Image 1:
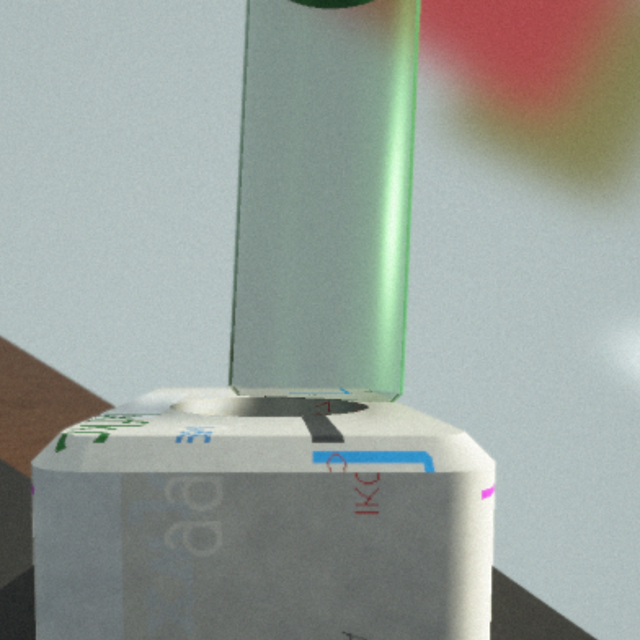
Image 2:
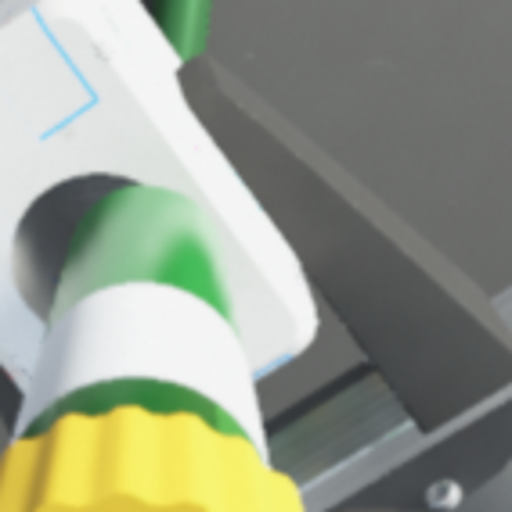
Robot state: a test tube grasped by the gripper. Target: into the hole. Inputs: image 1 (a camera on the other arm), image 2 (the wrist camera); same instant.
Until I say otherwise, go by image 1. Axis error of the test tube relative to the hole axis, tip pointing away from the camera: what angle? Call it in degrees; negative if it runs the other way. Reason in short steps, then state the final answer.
Tip at [314, 398]
30 mm back along its center line: [326, 134]
If it were straight, that would be at [316, 123]
The difference has a component of 9.0 px further from the camera
At about 3.16 px/mm, that's 9.0 / 3.16 = 2.8 mm
Its back end leans asin(2.8 / 30) = 5° that way, so its tip points nearer to the camera
=> -5
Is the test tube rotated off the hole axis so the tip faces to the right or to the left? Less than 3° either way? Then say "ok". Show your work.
Tip at [314, 398]
30 mm back along its center line: [326, 134]
If it were straight, that would be at [316, 123]
The difference has a component of 11.4 px to the right
At about 9.07 px/mm, that's 11.4 / 9.07 = 1.3 mm
Its back end leans asin(1.3 / 30) = 2° that way, so its tip points to the left
=> ok
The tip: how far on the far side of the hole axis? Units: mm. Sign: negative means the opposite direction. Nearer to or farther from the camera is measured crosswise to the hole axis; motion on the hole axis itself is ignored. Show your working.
Image 1: tip at [314, 398], hole at [269, 405]
Image 2: tip at [146, 258], hole at [99, 258]
Let g be the gap along the axis, d the offset away from image 1's camera, and s the offset to the right in image 1
s ≈ 5.2 mm
In image 1 it looks 0.7 mm out along the axis: 1.0 g + 0.1 d = 0.7
In image 2 it looks -0.4 mm out along the axis: 0.33 g - 0.75 d - 0.57 s = -0.4
Solving: g = 1.0 mm, d = -3.0 mm
=> -3.0
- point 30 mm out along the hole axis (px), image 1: [269, 143]
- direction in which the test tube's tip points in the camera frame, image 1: [-0.05, 1.00, -0.02]
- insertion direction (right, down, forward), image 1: [0.00, 1.00, 0.08]
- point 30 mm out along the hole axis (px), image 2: [92, 351]
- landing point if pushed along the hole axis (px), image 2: [146, 255]
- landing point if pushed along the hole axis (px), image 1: [314, 408]
